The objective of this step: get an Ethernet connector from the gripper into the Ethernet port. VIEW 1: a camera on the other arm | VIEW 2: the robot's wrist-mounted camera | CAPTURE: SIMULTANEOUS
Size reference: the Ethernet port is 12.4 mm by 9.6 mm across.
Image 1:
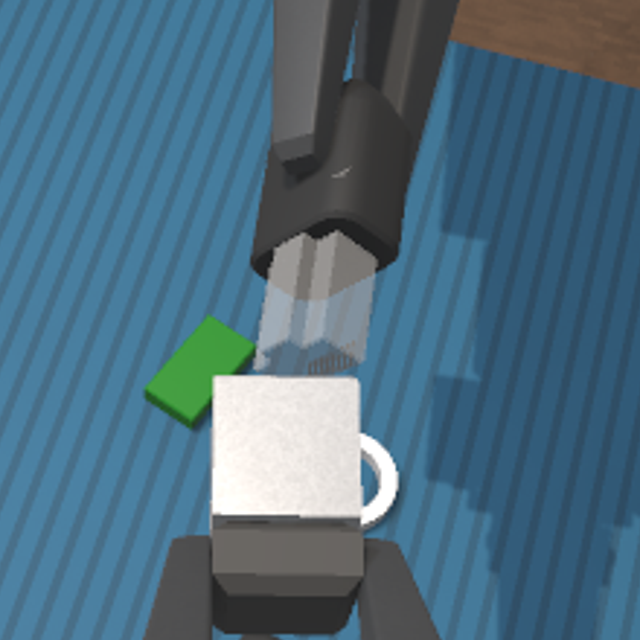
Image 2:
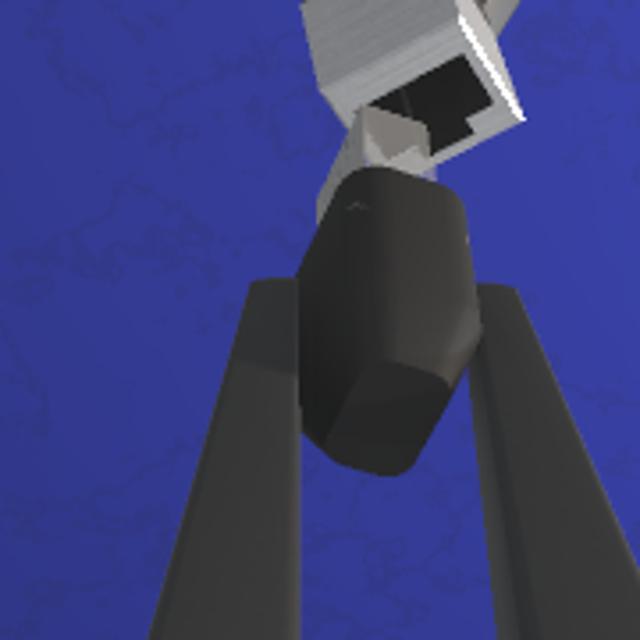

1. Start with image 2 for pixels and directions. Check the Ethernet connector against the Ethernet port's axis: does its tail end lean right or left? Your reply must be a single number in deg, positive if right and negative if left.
-5

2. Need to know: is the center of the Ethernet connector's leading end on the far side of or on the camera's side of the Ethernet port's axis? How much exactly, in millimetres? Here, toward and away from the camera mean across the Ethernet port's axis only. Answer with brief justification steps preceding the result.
Image 2: leading end at [370, 160], Ethernet port at [424, 107]
Image 1: leading end at [307, 367], Ethernet port at [281, 408]
Let g be the gap along the axis, d the offset away from image 2's camera, and s the offset to the right in image 2
s ≈ -6.4 mm
In image 2 it looks 3.4 mm out along the axis: 0.61 g + 0.79 d + 0.02 s = 3.4
In image 1 it looks 4.7 mm out along the axis: 0.89 g - 0.09 d + 0.45 s = 4.7
Solving: g = 8.3 mm, d = -2.0 mm
=> camera's side, 2.0 mm

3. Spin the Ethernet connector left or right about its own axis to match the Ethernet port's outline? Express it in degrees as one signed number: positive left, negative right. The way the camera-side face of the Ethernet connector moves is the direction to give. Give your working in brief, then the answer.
Across its leading end, its midline runs from [328, 146] to [413, 174]
Matched to the Ethernet port, that would run from [348, 126] to [392, 194]
So it's rolled about 39° left
=> -39

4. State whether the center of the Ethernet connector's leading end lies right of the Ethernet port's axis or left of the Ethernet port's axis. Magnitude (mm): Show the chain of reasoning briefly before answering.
Leading end at [370, 160], Ethernet port at [424, 107]
Gap along the axis ≈ 8.3 mm
Pushed straight in, it lands at [358, 110]
Its miss has a component of 64.2 px left
Scale that way ≈ 10.07 px/mm
Offset = 64.2 / 10.07 = 6.4 mm
=> left, 6.4 mm

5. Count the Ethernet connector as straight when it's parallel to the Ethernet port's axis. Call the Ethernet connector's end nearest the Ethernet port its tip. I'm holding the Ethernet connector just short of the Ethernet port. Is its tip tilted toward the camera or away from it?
Away from the camera.

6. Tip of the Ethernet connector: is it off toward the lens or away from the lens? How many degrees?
Away from the lens, 7°

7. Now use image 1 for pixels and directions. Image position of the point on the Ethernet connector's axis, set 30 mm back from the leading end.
[337, 162]

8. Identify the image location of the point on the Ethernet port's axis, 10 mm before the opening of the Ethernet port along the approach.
[280, 328]

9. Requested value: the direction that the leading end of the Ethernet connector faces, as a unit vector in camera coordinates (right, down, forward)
[-0.15, 0.90, -0.41]

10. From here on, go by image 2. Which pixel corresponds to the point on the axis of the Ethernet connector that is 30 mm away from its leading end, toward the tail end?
[383, 355]

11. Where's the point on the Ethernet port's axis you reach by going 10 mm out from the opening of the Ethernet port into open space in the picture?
[442, 168]

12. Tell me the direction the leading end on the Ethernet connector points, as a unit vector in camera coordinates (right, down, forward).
[0.00, -0.60, 0.80]

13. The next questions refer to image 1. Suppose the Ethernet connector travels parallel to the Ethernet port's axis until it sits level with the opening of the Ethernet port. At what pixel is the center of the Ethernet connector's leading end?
[308, 432]

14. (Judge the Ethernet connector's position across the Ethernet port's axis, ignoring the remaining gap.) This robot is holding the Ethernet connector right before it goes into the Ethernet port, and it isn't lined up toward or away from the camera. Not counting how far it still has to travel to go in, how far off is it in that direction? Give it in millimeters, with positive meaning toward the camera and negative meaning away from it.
-5.9 mm

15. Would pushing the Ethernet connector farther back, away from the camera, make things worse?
Yes
